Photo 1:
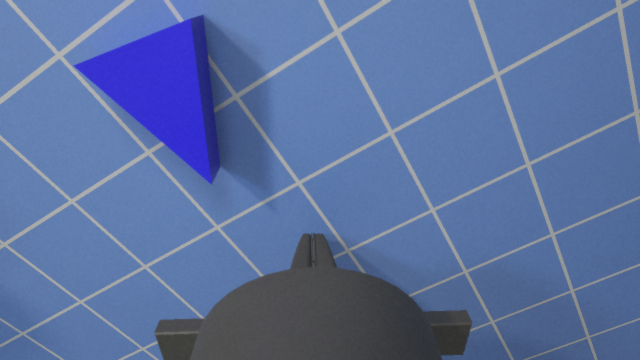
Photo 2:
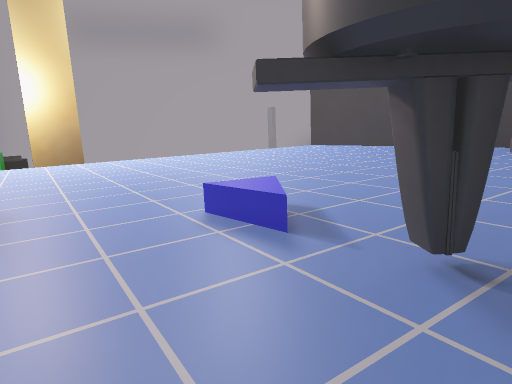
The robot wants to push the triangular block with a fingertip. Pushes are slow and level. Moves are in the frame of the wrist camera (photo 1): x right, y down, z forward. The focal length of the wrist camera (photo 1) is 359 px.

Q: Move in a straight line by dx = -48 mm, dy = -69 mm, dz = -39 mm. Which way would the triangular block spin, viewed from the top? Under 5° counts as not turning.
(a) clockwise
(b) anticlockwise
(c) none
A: c

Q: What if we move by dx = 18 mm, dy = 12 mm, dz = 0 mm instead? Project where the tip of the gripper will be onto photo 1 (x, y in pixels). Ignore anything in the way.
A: [351, 270]
